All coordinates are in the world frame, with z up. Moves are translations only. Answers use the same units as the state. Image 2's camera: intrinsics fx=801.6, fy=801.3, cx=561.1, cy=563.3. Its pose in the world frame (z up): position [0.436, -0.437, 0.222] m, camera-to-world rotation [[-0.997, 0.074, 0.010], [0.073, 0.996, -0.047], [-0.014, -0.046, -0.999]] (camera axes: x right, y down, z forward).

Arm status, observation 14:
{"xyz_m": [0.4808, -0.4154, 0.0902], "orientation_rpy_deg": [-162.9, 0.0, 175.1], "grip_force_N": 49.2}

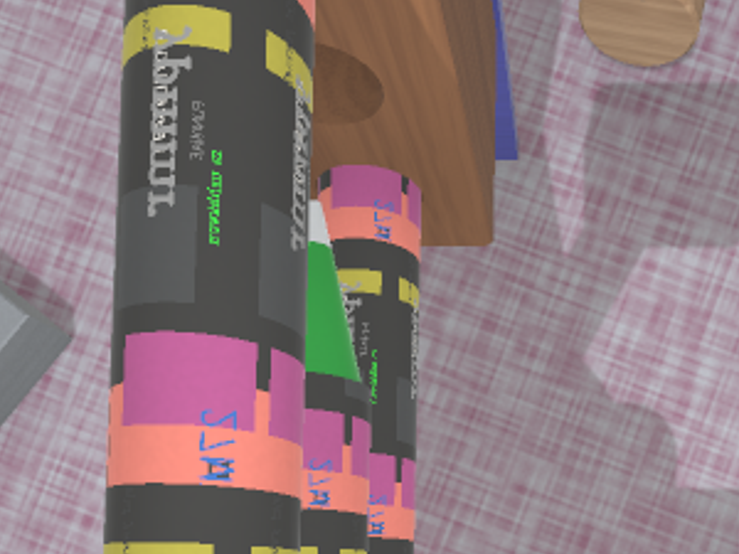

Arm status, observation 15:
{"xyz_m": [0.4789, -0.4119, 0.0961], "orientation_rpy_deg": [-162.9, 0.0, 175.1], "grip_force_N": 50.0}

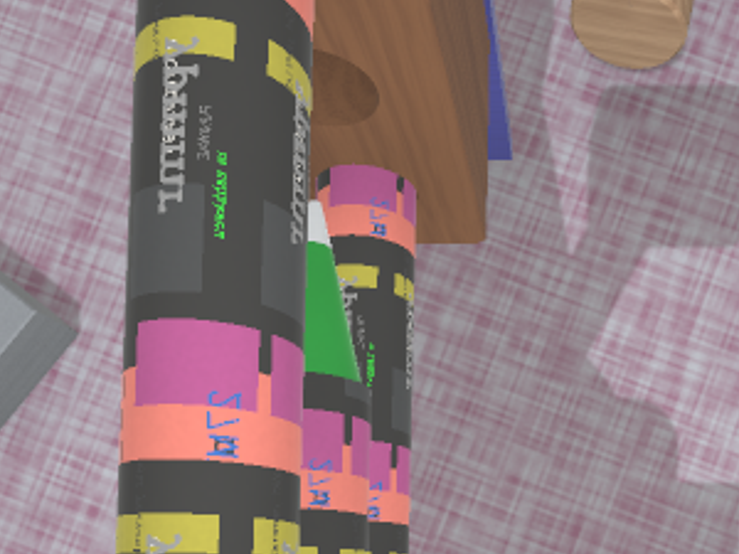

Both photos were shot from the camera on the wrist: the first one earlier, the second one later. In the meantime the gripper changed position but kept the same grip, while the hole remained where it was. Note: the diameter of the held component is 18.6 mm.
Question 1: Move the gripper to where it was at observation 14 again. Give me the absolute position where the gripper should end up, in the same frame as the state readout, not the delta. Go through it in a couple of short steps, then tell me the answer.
Now at [0.4789, -0.4119, 0.0961]
Move by [0.0019, -0.0035, -0.0059]
x: 0.4789 + 0.0019 = 0.4808
y: -0.4119 - 0.0035 = -0.4154
z: 0.0961 - 0.0059 = 0.0902
So: [0.4808, -0.4154, 0.0902]
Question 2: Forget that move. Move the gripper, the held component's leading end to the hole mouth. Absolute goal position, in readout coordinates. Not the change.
[0.4768, -0.4282, 0.0989]
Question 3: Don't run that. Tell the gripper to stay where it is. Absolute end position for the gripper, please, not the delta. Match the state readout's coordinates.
[0.4789, -0.4119, 0.0961]
